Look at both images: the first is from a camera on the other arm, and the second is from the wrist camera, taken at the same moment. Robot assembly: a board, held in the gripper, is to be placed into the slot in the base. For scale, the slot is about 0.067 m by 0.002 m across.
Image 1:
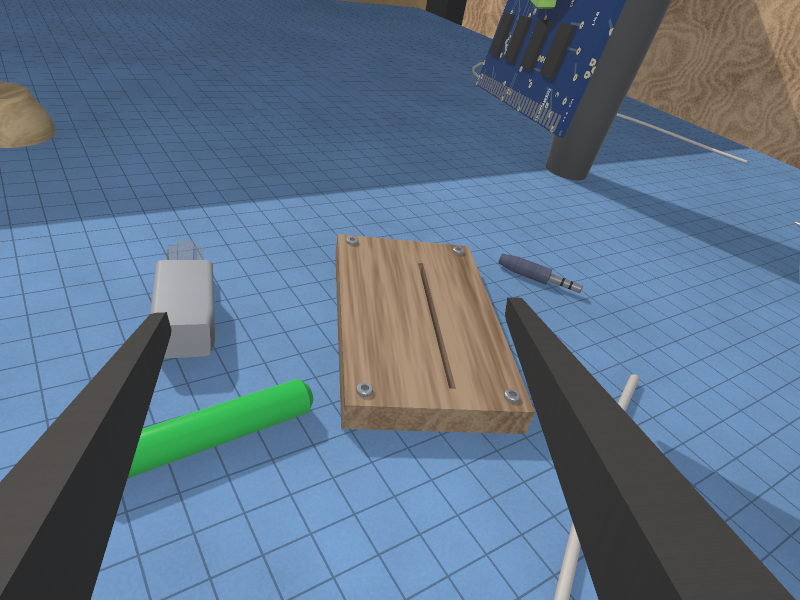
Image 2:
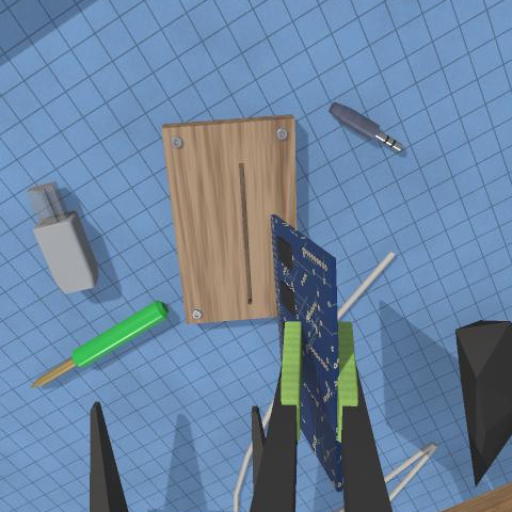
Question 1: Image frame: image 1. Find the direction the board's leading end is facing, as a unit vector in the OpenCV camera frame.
[-0.32, 0.85, 0.43]
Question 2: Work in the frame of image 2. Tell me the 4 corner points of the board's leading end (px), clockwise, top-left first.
(270, 218), (275, 217), (287, 395), (283, 396)
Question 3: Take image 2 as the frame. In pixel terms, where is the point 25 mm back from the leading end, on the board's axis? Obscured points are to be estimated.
(303, 343)
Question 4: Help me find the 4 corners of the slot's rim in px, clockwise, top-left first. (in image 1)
(417, 263), (423, 264), (455, 386), (448, 386)
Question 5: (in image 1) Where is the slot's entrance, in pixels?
(434, 316)
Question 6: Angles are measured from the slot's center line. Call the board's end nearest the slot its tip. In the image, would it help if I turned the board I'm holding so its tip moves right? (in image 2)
Yes
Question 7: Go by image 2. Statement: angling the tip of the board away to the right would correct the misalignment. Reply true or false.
true
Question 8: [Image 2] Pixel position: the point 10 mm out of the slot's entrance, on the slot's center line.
(247, 247)
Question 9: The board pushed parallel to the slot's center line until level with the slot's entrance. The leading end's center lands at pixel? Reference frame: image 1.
(452, 315)
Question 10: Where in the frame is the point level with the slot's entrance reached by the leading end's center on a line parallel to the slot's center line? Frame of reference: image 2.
(260, 234)
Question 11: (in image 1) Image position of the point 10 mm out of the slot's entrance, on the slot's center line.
(440, 292)
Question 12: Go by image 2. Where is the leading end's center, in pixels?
(279, 312)
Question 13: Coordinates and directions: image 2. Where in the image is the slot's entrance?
(246, 238)
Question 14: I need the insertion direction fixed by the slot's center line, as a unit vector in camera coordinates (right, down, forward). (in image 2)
[-0.06, -0.48, 0.88]
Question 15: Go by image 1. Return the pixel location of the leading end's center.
(511, 106)
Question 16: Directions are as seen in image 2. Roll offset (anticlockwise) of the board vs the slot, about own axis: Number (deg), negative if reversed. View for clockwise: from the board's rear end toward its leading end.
1
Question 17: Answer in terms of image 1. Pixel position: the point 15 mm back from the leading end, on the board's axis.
(534, 48)
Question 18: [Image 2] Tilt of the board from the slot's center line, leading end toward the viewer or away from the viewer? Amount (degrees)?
away, 6 deg
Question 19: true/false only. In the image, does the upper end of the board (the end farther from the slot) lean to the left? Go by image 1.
false
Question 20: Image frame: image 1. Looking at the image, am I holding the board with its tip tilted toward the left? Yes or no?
Yes
